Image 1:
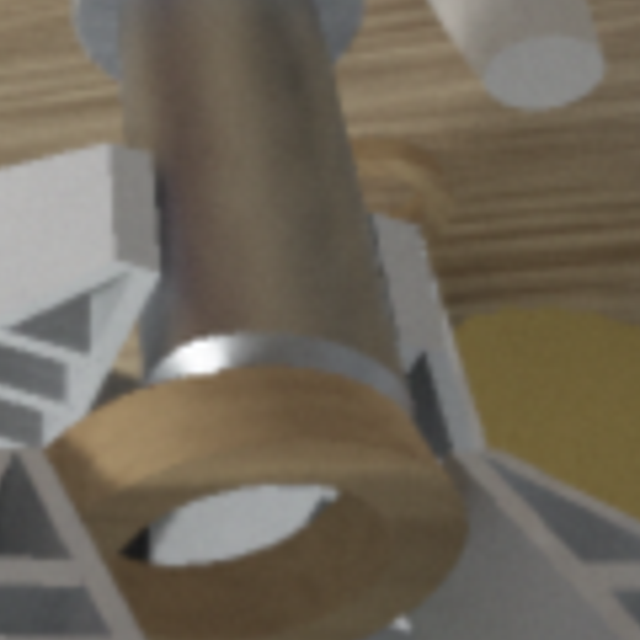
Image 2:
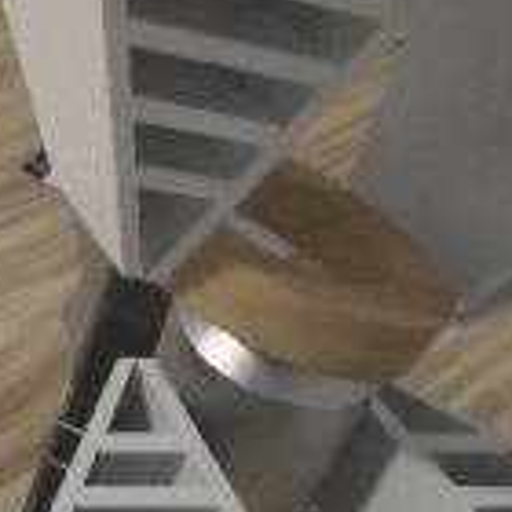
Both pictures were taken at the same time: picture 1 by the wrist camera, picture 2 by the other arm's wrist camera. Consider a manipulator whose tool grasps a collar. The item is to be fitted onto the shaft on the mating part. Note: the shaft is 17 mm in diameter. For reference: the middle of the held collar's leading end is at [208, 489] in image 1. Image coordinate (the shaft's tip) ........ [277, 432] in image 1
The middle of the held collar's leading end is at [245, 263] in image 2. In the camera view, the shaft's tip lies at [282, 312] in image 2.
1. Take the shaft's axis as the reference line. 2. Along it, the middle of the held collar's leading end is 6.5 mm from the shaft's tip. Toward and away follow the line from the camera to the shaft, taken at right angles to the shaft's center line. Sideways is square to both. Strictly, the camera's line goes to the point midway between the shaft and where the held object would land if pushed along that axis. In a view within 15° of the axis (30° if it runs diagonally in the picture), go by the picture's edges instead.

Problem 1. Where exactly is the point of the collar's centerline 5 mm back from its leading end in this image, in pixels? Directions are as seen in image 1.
[241, 555]

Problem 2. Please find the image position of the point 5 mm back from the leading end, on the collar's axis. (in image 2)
[275, 217]

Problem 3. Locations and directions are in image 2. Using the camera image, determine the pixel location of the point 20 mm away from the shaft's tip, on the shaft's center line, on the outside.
[358, 139]

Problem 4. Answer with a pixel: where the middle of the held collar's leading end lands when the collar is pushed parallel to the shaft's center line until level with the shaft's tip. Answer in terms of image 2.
[225, 314]

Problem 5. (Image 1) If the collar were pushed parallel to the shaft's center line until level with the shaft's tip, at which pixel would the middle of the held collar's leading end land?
[199, 410]

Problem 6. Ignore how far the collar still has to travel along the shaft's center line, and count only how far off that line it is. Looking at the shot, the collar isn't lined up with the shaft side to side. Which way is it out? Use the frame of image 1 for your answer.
Left

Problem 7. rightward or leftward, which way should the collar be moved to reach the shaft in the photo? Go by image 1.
rightward

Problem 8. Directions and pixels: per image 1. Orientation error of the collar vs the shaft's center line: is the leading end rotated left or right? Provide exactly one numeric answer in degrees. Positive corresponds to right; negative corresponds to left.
-18

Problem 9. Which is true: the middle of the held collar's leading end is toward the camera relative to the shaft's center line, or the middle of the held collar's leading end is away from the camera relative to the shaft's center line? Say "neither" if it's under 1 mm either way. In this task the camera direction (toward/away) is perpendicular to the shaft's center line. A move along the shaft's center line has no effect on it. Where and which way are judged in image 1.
Toward

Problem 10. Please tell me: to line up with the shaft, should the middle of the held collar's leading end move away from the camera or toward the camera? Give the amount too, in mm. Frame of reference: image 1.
2.2 mm away

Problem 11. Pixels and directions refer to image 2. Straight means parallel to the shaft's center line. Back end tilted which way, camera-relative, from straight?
Away from the camera.

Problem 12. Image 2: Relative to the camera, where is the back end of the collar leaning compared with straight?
Away from the camera
